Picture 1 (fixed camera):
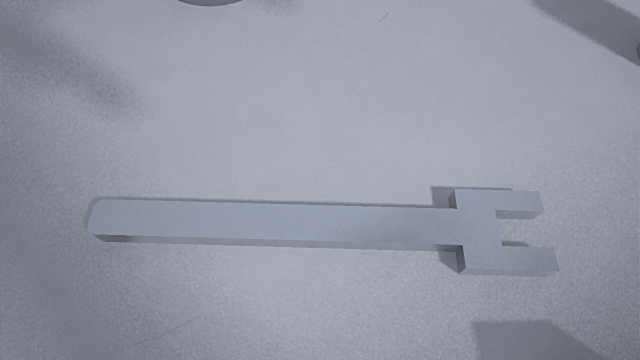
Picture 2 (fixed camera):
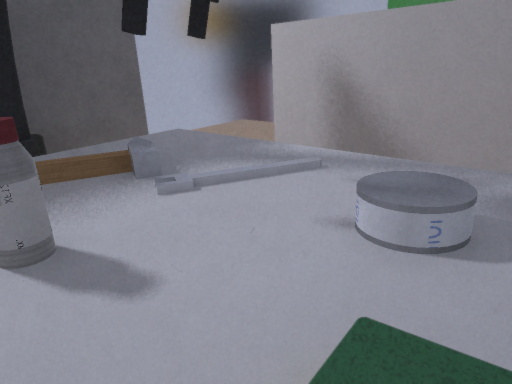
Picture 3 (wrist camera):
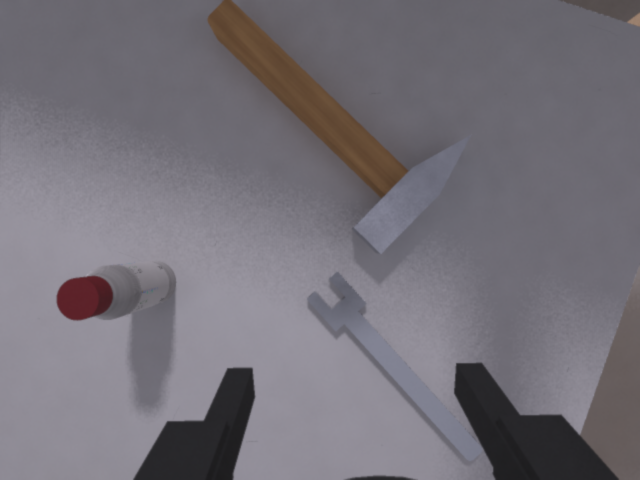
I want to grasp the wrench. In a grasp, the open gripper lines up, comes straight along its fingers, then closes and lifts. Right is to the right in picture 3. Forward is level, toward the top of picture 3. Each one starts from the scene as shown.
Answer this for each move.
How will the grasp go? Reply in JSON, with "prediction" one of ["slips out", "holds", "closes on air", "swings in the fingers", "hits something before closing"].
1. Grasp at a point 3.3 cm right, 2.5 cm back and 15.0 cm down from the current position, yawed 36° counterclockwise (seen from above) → {"prediction": "holds"}
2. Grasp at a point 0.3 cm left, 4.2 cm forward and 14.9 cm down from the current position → {"prediction": "slips out"}
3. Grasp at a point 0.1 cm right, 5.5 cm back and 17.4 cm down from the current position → {"prediction": "hits something before closing"}
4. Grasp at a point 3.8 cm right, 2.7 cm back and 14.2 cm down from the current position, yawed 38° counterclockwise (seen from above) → {"prediction": "closes on air"}
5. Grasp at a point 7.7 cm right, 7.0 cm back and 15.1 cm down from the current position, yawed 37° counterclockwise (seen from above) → {"prediction": "holds"}
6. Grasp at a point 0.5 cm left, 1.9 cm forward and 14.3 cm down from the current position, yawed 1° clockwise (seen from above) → {"prediction": "closes on air"}
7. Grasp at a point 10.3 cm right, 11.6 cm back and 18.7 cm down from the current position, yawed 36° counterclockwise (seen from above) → {"prediction": "hits something before closing"}
